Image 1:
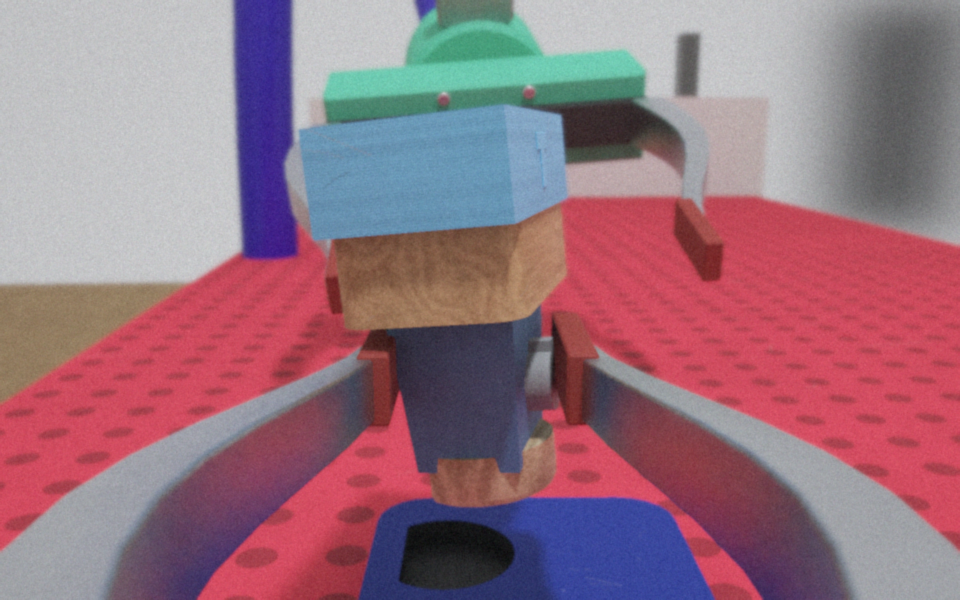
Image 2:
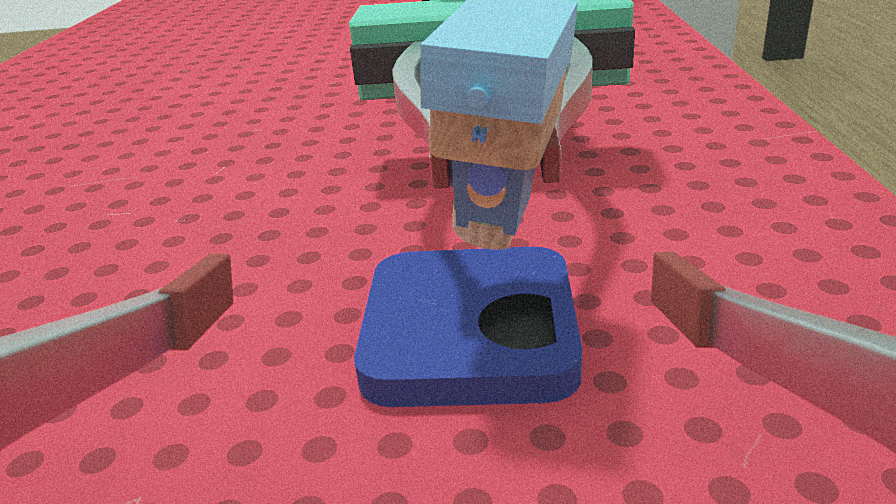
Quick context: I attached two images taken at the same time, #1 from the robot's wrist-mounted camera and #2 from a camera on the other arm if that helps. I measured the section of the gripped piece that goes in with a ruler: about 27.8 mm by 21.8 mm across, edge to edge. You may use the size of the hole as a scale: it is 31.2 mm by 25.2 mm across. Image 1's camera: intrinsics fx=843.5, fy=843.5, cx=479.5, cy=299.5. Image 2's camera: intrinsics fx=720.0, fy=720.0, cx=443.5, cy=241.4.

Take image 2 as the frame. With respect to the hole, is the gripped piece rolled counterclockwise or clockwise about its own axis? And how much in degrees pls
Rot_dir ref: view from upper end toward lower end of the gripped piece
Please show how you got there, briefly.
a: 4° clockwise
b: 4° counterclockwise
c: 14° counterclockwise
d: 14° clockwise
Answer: Across its lower end, its midline runs from (463, 223) to (523, 233)
Matched to the hole, that would run from (462, 226) to (523, 229)
So it's rolled about 14° clockwise
So: d

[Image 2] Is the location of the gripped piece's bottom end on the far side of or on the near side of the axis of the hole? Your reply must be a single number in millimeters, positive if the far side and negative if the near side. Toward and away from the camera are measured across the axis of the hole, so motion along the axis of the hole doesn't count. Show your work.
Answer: Image 2: lower end at (493, 228), hole at (524, 319)
Image 1: lower end at (487, 479), hole at (445, 552)
Let g be the gap along the axis, d the offset away from image 2's camera, and s the offset to the right in image 2
s ≈ -9.4 mm
In image 2 it looks 31.1 mm out along the axis: 0.81 g + 0.59 d + 0.01 s = 31.1
In image 1 it looks 13.6 mm out along the axis: 0.88 g - 0.48 d + 0.03 s = 13.6
Solving: g = 25.5 mm, d = 17.8 mm
So: +17.8

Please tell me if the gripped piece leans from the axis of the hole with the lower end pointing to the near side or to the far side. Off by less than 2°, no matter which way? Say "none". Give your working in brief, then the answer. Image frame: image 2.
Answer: If it were straight, the gripped piece would be seen about 61° from end-on
It's seen about 58° from end-on
Its upper end leans 61 - 58 = 3° to the near side, so its lower end points to the far side
So: far side
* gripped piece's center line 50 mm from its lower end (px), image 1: (460, 228)
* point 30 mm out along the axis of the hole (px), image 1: (444, 426)
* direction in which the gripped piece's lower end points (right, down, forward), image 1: [0.10, 0.98, 0.16]
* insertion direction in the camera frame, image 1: [0.00, 0.98, 0.21]
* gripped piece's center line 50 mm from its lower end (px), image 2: (502, 87)
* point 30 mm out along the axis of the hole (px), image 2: (522, 242)
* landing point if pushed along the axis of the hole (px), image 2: (496, 290)
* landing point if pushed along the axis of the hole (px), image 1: (487, 596)
